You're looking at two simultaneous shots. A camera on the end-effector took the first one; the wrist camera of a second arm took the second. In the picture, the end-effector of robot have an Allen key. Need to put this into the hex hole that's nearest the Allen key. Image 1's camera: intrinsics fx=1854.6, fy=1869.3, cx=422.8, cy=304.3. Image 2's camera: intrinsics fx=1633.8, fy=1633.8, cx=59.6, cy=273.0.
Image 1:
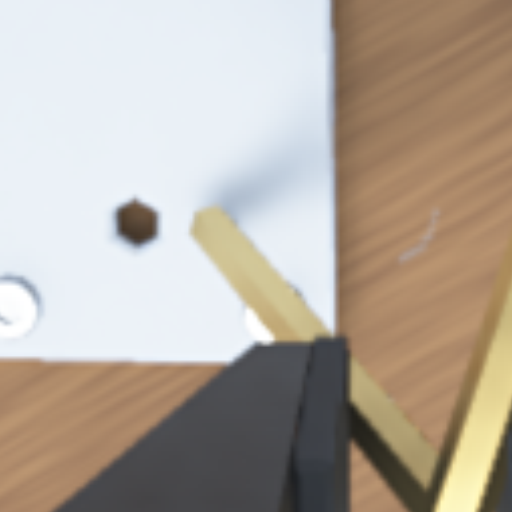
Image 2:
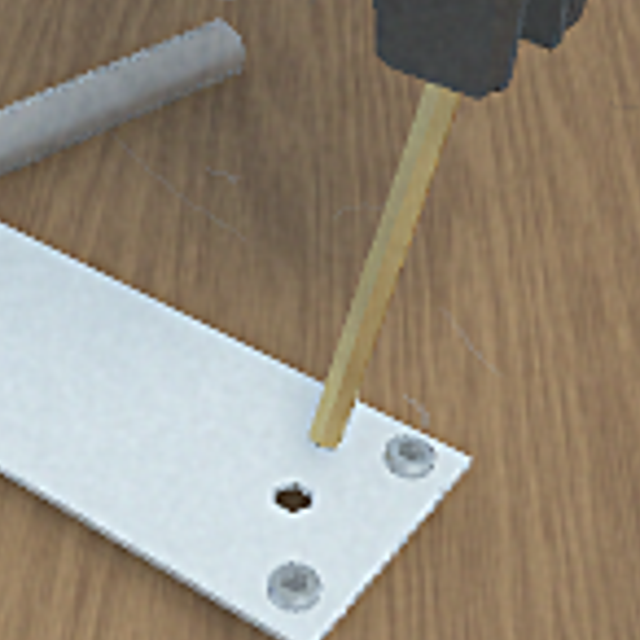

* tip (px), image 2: (323, 441)
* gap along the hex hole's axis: 2.3 mm
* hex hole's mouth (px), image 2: (293, 493)
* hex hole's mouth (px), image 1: (135, 225)
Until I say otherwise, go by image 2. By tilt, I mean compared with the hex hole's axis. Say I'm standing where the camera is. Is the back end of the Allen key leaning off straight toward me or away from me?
Away
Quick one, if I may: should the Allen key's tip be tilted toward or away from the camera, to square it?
Away
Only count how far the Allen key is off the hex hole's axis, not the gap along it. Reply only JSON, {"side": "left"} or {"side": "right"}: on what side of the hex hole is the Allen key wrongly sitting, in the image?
{"side": "right"}
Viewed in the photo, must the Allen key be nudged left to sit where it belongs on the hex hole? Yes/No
Yes
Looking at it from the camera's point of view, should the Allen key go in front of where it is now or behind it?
front
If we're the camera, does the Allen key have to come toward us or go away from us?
toward us
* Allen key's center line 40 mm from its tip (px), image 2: (430, 130)
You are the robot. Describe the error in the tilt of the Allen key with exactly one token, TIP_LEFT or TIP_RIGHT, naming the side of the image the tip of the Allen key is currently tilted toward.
TIP_LEFT
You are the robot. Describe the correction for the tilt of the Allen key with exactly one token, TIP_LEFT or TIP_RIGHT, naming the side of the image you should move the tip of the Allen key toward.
TIP_RIGHT
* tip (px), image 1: (210, 226)
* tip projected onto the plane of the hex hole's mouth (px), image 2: (322, 455)
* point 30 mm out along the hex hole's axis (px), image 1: (53, 329)
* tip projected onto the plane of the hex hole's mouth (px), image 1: (214, 219)
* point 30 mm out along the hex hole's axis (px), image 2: (313, 300)
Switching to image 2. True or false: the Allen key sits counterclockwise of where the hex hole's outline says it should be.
False.
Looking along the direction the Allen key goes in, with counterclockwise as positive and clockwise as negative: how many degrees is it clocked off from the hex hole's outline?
-18°
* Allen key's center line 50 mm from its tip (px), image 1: (375, 423)
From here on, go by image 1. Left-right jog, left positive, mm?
7.5 mm
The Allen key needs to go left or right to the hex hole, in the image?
Left
